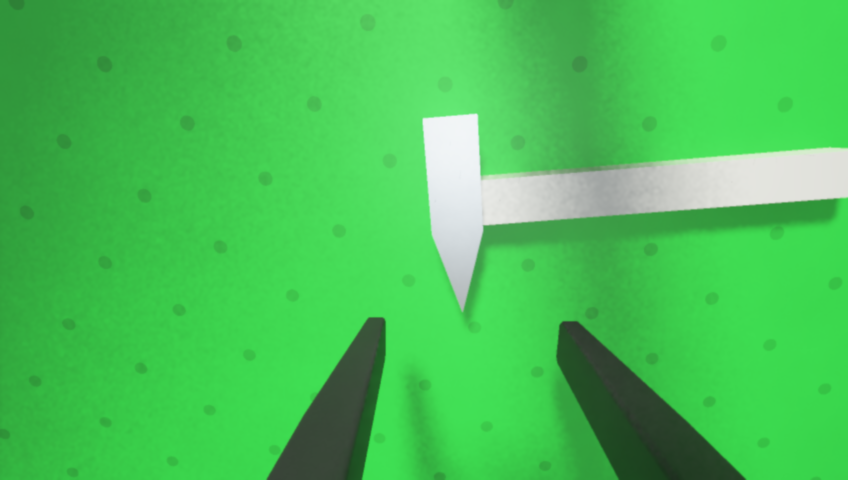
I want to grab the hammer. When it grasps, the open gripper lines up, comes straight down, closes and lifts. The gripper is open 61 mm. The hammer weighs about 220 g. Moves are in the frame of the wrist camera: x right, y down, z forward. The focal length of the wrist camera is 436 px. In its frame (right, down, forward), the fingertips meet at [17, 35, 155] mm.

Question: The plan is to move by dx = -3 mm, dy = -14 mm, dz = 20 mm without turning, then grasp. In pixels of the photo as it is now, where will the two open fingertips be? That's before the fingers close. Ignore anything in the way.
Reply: [383, 290] and [535, 293]

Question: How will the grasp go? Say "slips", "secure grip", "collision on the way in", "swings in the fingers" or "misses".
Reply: misses

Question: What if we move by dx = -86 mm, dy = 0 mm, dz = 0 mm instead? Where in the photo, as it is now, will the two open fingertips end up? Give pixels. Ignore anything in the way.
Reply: [146, 336] and [316, 340]

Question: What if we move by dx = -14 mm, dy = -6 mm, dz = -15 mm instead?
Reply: [337, 328] and [527, 332]
